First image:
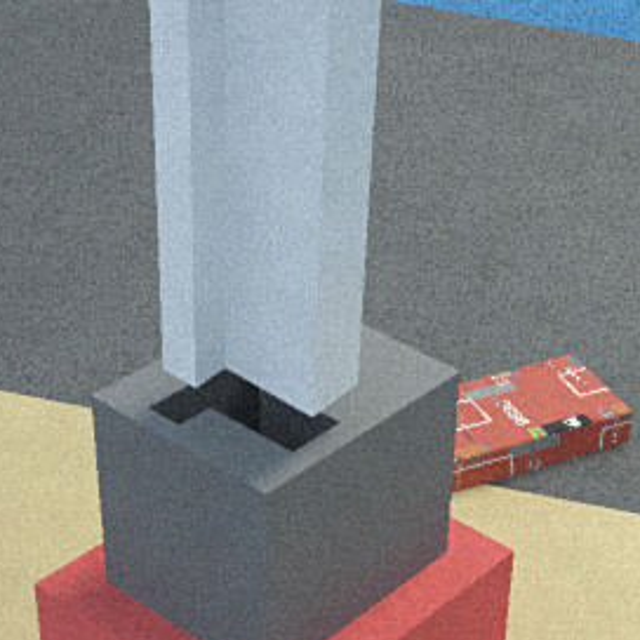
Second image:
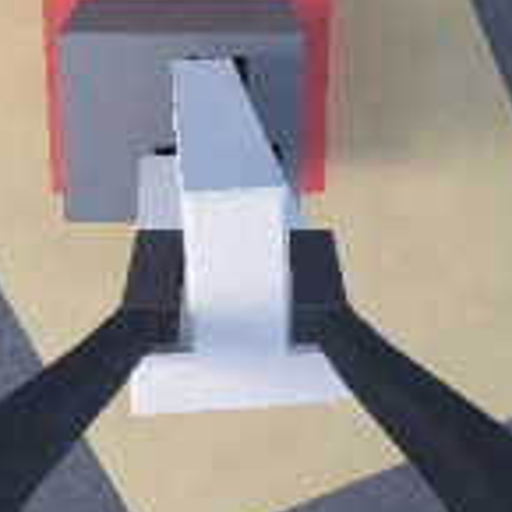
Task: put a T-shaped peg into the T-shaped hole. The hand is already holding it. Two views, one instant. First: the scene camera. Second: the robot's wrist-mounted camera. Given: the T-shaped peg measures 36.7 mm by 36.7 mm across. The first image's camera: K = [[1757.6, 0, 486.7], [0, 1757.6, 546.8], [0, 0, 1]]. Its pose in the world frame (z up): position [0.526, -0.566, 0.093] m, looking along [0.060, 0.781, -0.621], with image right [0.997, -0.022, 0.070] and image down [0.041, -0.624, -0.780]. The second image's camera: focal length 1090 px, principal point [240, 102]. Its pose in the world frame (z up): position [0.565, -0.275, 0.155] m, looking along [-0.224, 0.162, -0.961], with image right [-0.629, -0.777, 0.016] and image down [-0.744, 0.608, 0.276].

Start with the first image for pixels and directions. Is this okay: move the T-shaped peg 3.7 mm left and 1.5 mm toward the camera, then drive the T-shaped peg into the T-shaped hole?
No. Tilt the T-shaped peg's tail end 6 degrees away from the camera, pivoting on its tip. Roll it 3 degrees clockwise, as seen from its tail end. Then make that move, and push it straight in.
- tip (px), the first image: [274, 370]
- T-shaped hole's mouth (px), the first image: [259, 406]
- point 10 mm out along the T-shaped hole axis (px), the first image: [258, 371]
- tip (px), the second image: [204, 123]
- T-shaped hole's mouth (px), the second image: [217, 119]
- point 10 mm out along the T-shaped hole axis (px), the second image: [217, 129]
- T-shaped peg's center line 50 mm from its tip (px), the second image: [213, 168]
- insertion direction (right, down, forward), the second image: [-0.02, -0.28, 0.96]
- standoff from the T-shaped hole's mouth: 9.2 mm
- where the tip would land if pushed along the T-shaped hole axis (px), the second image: [205, 113]
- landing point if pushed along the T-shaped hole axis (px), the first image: [275, 402]
